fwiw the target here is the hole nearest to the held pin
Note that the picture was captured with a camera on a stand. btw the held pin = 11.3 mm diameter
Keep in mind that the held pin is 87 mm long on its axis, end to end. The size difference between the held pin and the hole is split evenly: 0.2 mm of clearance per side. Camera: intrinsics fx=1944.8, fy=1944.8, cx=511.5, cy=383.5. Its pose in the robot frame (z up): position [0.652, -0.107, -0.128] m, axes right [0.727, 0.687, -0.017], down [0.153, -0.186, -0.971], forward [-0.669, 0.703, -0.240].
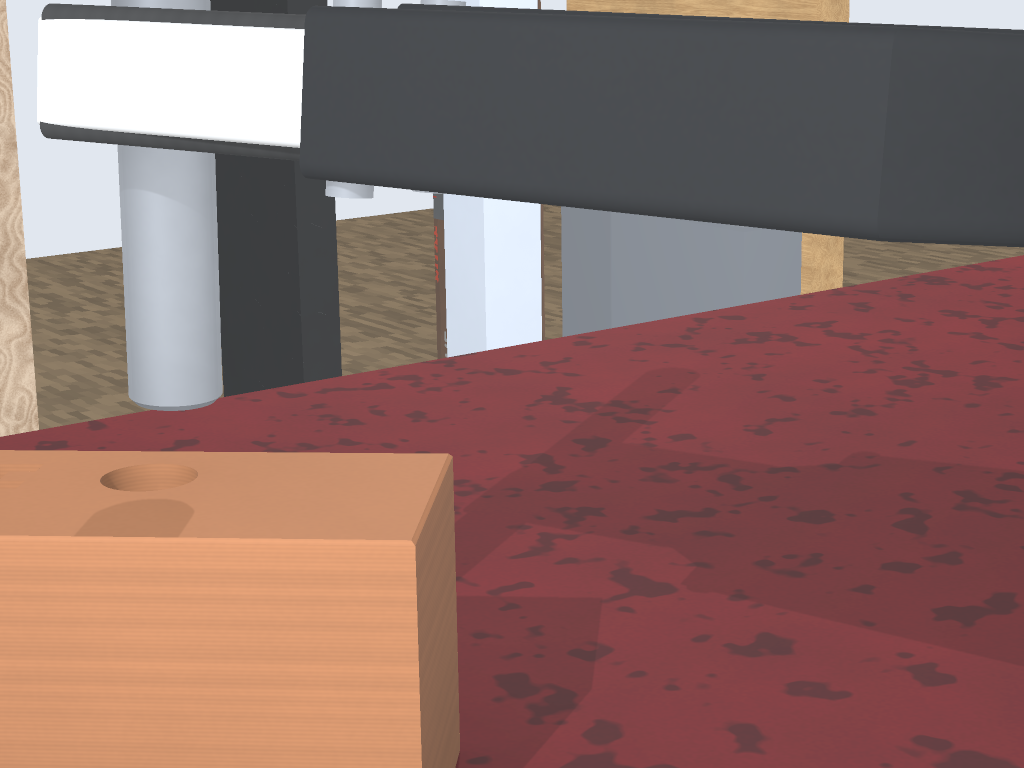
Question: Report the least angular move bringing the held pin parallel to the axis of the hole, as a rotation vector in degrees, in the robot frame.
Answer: [0, -2, 0]

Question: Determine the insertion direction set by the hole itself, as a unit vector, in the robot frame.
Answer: [0.00, 0.00, -1.00]

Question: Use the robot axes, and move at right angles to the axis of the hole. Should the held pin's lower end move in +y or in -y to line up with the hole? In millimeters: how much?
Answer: -y, 4.7 mm

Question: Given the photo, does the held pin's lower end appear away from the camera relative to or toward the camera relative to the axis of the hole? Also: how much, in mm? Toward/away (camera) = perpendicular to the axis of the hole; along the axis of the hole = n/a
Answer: Away, 2.8 mm

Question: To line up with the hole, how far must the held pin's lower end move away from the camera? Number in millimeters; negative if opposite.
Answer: -2.8

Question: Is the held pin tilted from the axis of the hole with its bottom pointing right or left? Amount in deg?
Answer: Left, 1°

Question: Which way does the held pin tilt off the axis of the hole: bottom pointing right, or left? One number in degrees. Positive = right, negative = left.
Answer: -1

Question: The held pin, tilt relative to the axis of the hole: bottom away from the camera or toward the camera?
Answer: Away

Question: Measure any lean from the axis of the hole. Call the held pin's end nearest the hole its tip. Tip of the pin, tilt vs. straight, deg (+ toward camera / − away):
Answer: -2°

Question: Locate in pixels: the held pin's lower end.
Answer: (176,399)

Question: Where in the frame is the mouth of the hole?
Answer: (149,477)

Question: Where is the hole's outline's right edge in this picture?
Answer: (198,473)

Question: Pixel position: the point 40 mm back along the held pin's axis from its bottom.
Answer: (163,69)

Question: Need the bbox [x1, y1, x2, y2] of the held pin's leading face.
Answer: [135, 389, 216, 410]

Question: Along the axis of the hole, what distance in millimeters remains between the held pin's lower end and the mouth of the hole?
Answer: 8.8 mm

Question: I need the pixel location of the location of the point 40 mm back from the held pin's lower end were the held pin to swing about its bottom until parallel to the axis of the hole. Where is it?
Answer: (156,69)

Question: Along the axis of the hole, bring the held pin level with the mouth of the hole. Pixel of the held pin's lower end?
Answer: (180,468)

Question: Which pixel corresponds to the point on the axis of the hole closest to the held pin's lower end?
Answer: (144,407)

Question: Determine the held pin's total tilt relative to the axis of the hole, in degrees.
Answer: 2°
